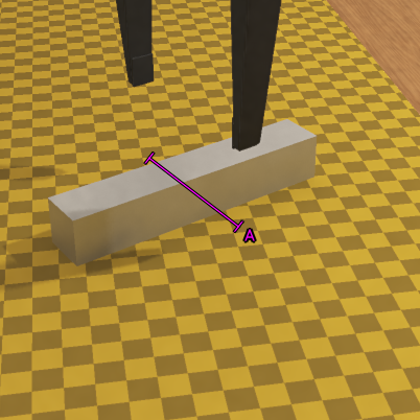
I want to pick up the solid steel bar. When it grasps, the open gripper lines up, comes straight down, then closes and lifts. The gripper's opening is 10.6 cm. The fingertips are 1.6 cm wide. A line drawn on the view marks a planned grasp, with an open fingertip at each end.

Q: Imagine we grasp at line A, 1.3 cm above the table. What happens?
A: It's held firmly, and lifts cleanly.
